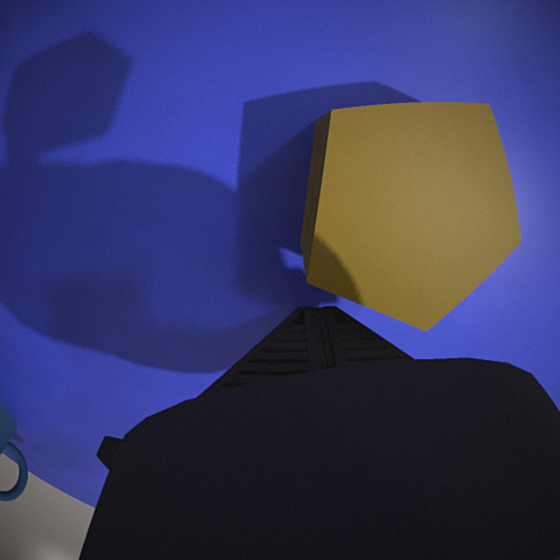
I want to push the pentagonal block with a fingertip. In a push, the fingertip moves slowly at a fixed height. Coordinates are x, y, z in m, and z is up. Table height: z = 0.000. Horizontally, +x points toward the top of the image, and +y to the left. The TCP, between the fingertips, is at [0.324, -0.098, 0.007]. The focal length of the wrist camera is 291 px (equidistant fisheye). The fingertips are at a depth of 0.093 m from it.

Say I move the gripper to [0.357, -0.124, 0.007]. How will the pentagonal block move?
It slides, and turns counterclockwise by about 25° (seen from above).

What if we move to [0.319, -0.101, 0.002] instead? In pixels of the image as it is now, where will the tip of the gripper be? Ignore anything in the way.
[322, 325]
